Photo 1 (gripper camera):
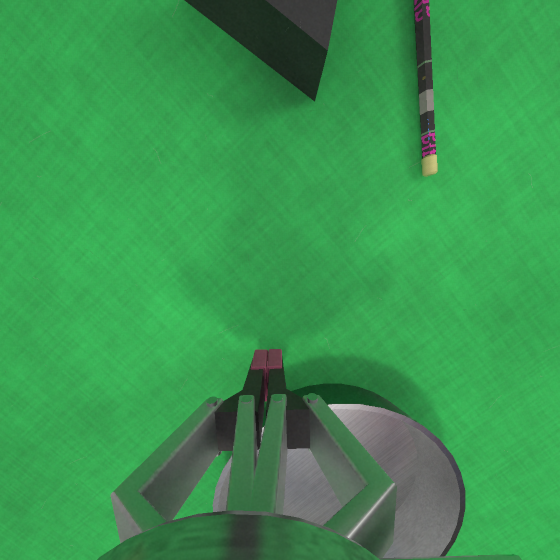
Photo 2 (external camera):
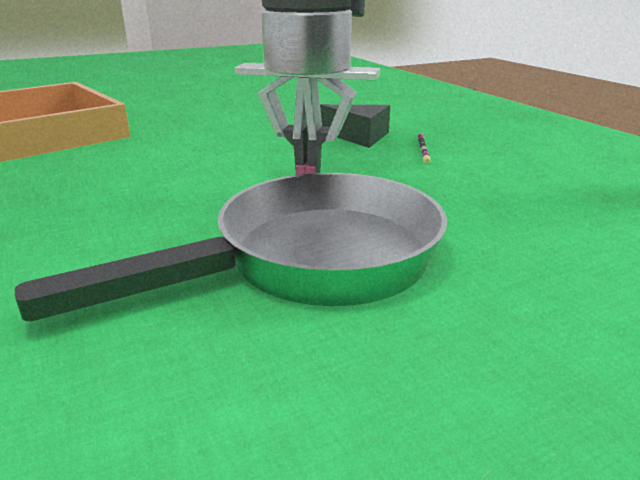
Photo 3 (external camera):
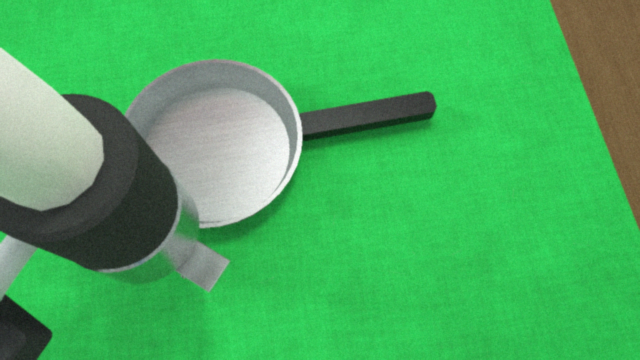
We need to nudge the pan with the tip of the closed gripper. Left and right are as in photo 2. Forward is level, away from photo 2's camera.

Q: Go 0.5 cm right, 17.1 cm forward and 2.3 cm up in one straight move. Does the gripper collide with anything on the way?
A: No.
